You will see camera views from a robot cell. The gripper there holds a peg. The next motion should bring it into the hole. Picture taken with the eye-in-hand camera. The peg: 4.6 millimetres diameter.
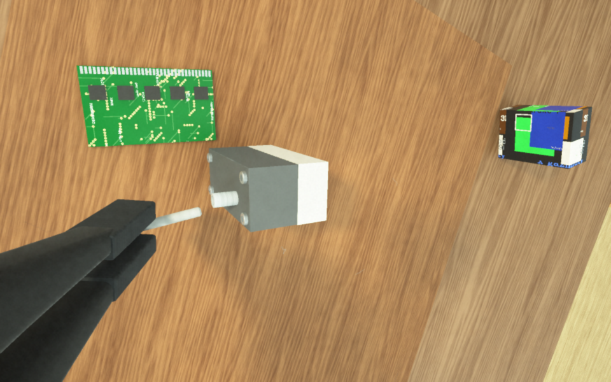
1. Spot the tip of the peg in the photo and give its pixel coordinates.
x=200, y=211

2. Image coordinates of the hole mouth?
x=212, y=200

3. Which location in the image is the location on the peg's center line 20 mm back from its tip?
x=158, y=222

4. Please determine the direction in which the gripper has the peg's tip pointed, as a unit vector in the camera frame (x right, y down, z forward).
[0.90, -0.24, 0.37]

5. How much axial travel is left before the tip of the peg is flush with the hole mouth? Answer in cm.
0.80 cm

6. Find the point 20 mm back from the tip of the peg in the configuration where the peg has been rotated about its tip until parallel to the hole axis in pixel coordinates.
x=157, y=216

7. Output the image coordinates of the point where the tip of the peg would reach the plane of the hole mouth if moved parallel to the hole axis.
x=216, y=209

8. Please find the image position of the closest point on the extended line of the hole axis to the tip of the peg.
x=197, y=202

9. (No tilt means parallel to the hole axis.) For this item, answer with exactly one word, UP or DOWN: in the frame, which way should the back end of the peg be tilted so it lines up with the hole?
UP

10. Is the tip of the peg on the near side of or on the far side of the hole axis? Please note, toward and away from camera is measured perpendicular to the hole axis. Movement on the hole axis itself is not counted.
Near side

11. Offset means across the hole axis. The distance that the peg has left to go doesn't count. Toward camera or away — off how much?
6.5 mm toward the camera.

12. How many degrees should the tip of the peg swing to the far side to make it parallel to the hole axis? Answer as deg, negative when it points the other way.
6
